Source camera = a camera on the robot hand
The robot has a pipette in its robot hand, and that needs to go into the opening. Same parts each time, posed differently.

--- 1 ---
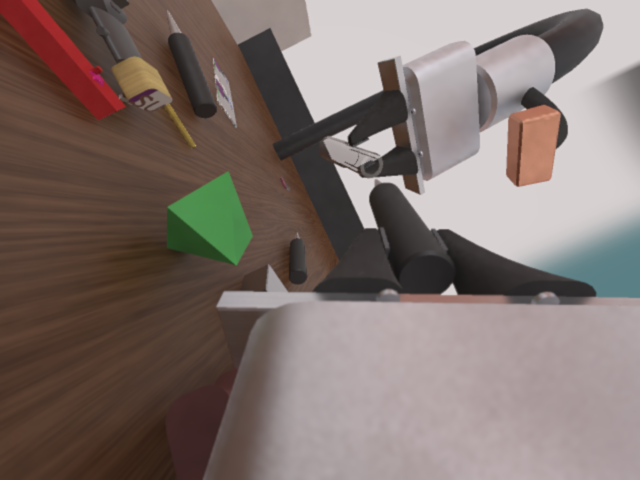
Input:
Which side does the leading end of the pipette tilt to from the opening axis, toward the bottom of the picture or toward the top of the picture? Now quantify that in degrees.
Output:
up, 9 degrees

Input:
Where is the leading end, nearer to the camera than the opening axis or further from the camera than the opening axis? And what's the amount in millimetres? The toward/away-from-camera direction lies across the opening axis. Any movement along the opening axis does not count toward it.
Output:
further, 3.2 mm

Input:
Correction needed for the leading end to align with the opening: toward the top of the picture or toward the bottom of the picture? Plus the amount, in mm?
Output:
up, 7.8 mm

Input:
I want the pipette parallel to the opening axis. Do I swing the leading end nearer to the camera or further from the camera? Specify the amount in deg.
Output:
nearer, 20 degrees
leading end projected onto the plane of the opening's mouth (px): (370, 177)

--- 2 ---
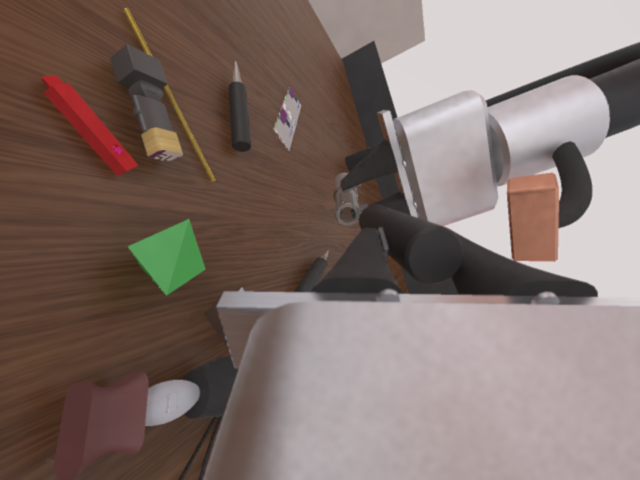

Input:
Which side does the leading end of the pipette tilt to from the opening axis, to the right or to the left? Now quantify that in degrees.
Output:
left, 8 degrees

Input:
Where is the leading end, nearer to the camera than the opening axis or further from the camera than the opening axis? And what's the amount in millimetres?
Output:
nearer, 1.0 mm

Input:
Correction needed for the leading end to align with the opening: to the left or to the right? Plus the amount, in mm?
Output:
left, 10.3 mm

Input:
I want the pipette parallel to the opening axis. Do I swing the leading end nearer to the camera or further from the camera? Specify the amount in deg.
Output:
nearer, 14 degrees
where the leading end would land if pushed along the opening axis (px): (361, 211)
